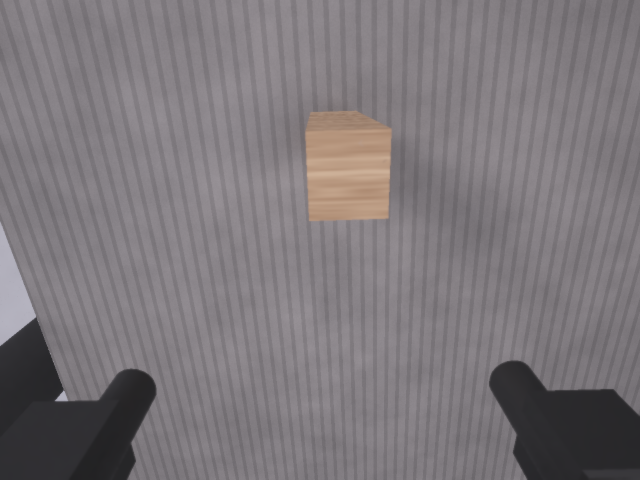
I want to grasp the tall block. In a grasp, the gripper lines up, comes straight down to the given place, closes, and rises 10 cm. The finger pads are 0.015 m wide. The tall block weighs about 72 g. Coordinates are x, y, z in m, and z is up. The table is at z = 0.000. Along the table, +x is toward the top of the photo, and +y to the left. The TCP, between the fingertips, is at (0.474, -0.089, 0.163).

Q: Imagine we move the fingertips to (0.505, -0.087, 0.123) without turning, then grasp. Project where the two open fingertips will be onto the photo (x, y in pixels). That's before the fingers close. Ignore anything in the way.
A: (181, 248) and (453, 242)

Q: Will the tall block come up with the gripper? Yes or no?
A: No

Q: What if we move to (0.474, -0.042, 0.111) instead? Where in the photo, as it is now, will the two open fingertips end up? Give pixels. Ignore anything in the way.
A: (98, 302) and (336, 297)

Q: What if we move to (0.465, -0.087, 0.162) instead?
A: (156, 404) and (476, 397)

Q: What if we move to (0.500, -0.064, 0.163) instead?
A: (62, 316) and (419, 308)

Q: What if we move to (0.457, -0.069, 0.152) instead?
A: (123, 401) and (415, 395)
